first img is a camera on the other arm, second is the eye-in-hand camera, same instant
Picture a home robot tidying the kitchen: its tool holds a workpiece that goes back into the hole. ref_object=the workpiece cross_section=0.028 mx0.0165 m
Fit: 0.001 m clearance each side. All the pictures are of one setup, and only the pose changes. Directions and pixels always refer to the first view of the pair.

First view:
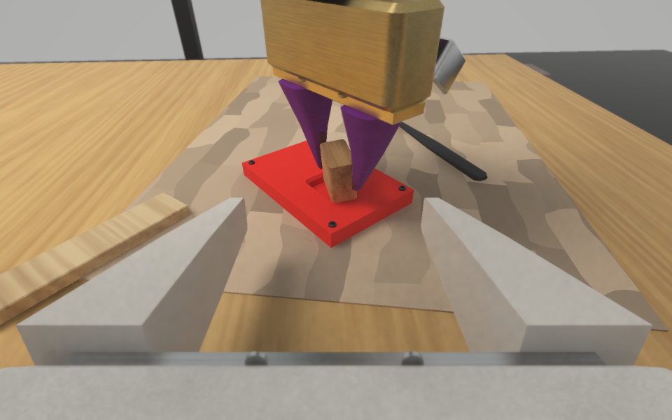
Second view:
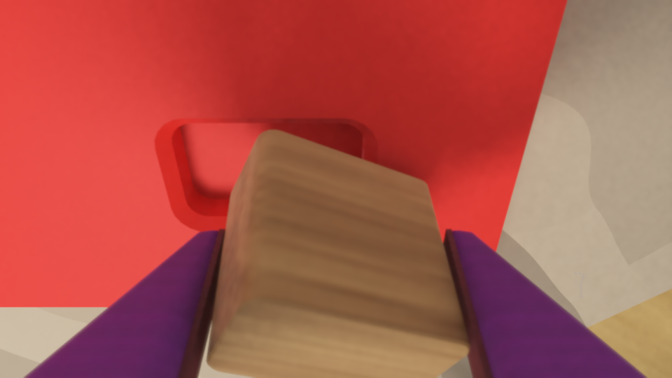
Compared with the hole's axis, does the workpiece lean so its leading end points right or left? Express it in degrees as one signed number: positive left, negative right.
-3
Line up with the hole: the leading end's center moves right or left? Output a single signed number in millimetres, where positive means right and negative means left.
-6.0

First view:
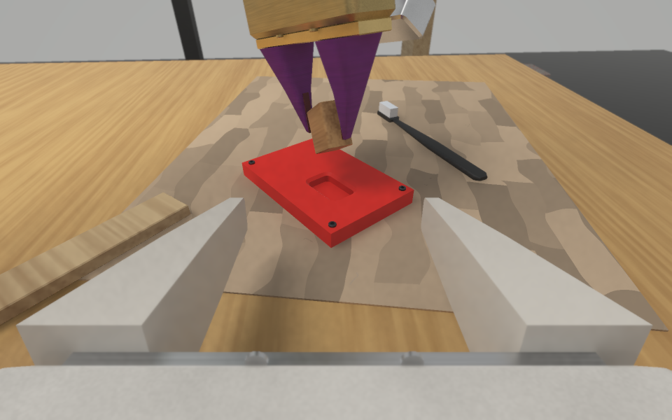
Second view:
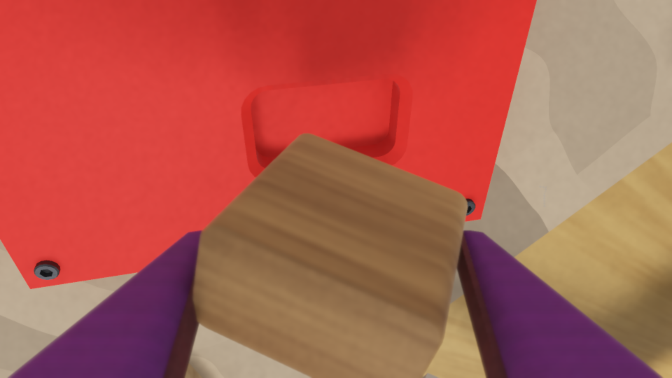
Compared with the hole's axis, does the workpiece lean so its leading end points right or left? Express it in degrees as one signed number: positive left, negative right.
-11
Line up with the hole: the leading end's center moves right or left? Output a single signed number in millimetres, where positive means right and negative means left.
-2.1

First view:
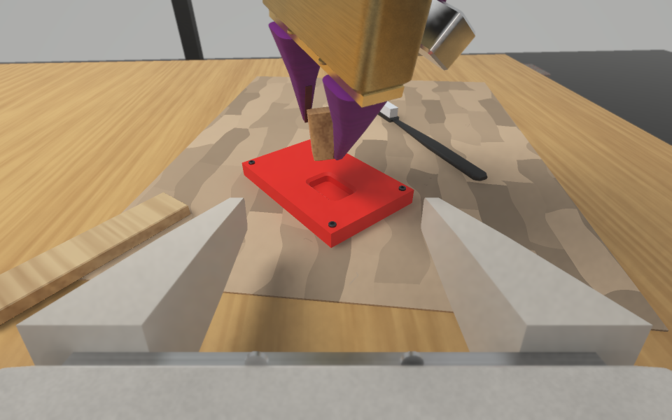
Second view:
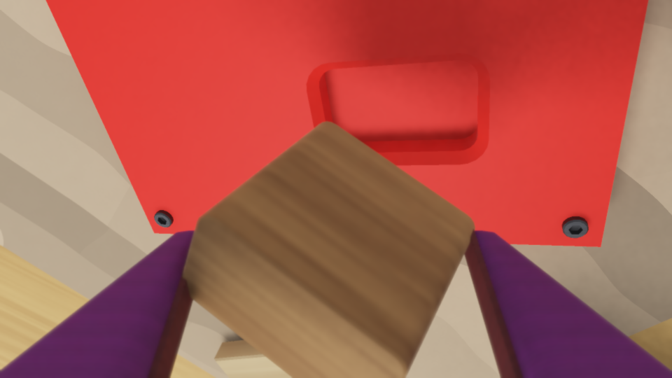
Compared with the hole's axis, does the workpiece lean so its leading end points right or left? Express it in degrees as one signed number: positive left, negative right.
-5
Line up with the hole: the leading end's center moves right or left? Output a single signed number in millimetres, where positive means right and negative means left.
2.7

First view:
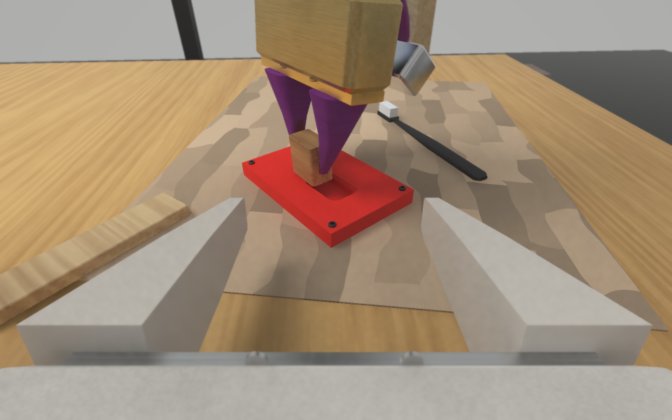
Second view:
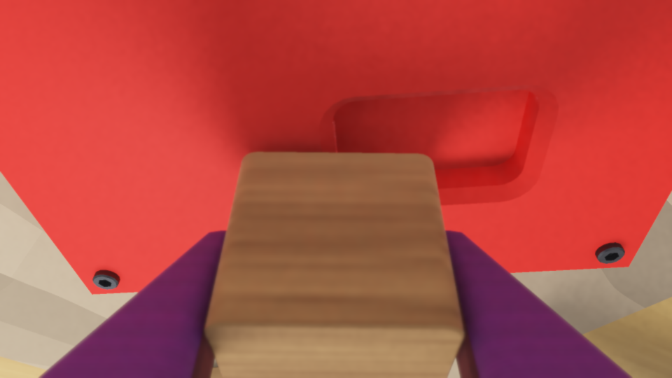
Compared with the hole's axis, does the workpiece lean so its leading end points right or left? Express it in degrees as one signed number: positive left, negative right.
-3
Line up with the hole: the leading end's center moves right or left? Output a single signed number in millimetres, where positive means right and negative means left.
12.1
